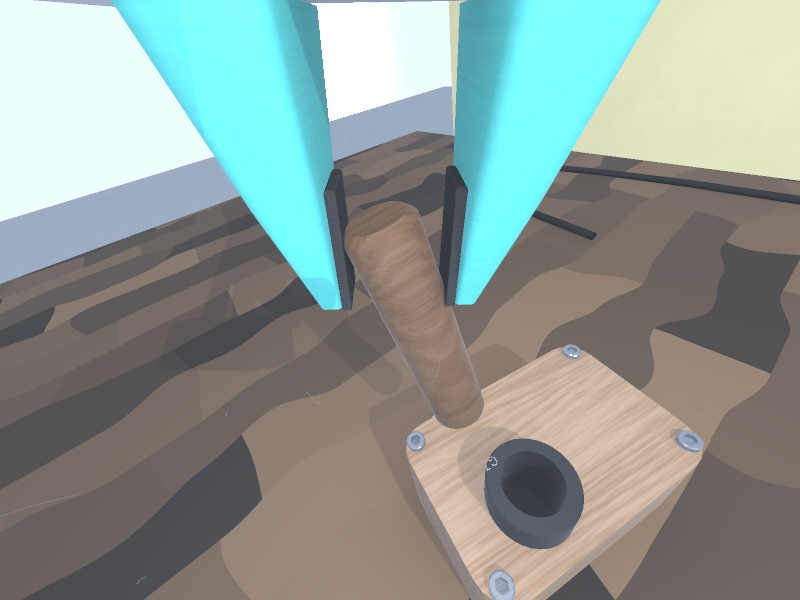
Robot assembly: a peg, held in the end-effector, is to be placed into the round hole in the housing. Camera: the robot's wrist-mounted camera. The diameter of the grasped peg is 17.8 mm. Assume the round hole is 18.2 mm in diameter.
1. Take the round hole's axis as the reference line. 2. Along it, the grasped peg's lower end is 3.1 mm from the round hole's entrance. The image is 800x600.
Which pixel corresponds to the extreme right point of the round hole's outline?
[566, 489]

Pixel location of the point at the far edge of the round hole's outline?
[532, 451]

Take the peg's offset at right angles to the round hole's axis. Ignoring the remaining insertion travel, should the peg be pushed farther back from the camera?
No.

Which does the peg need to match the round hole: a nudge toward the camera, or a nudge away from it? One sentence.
It needs a nudge toward the camera.

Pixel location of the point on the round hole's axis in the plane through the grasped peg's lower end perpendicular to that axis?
[533, 477]

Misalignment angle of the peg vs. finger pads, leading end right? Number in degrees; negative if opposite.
+19

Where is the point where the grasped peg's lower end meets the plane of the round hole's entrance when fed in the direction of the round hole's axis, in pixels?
[459, 412]

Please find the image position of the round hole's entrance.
[532, 481]

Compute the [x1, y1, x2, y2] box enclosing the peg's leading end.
[439, 390, 479, 426]

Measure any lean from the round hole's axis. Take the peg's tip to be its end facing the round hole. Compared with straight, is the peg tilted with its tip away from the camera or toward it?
It's tilted with its tip away from the camera.

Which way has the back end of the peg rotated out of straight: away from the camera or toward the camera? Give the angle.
Toward the camera, 3°

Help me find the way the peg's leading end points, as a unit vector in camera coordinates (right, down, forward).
[0.34, 0.73, 0.60]

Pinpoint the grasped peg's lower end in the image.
[459, 407]

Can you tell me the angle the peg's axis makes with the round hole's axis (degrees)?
12°
